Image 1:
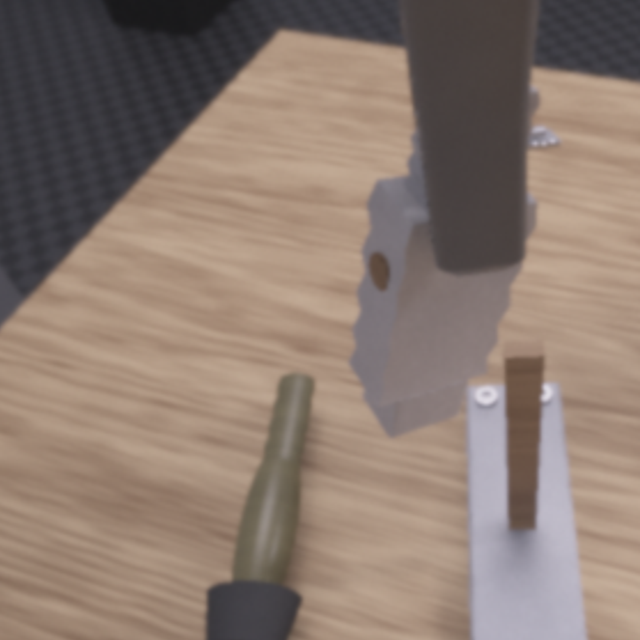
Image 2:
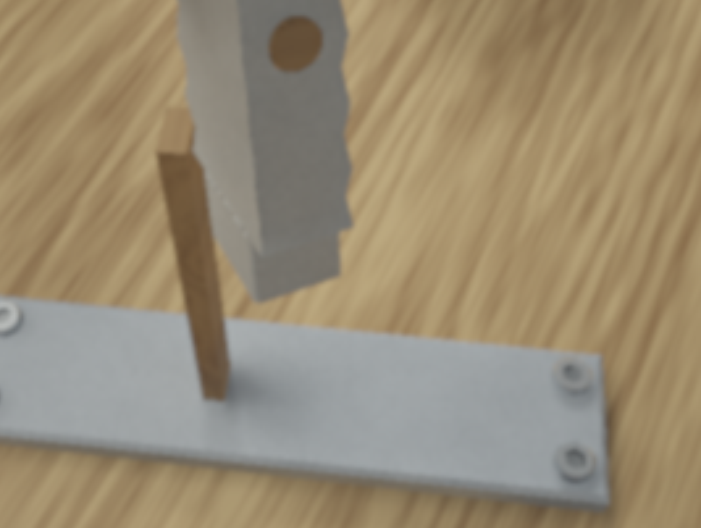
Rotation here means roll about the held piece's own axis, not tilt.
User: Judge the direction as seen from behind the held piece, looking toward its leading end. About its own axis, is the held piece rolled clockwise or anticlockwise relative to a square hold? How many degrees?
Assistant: anticlockwise, 24°
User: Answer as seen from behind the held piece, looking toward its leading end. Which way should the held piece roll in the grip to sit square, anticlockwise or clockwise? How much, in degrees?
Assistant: clockwise, 24°
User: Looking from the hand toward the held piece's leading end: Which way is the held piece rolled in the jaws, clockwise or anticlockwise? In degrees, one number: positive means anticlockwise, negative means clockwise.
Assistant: +24
